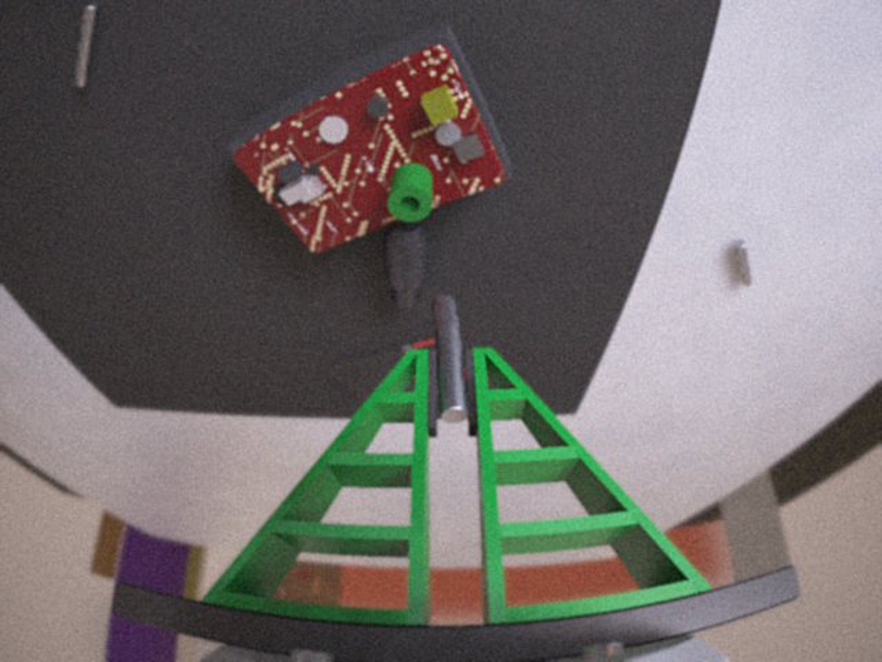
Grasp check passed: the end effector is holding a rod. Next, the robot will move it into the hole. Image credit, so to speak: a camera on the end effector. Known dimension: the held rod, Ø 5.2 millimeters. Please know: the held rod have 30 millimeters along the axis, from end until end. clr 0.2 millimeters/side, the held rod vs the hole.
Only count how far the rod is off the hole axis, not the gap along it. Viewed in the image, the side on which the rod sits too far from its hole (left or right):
Right

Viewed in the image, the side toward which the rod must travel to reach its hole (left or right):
Left

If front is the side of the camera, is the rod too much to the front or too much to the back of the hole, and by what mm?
Too much to the back, 1.1 mm.

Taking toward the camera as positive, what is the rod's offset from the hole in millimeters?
-1.1 mm

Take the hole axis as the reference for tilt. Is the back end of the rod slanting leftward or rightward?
It slants rightward.

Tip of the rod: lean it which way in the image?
Right

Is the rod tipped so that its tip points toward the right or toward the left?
Its tip points toward the left.

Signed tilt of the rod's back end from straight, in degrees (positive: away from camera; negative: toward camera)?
-7°
